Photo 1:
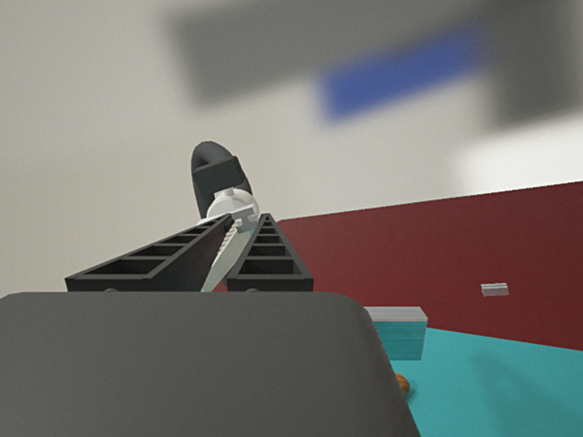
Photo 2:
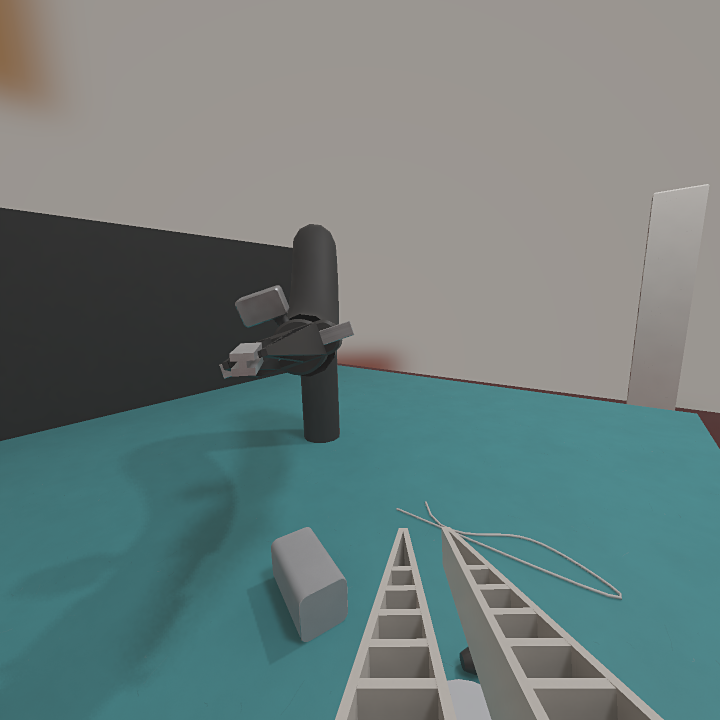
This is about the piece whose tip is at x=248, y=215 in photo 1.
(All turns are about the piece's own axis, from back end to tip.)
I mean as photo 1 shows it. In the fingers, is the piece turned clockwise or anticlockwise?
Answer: anticlockwise
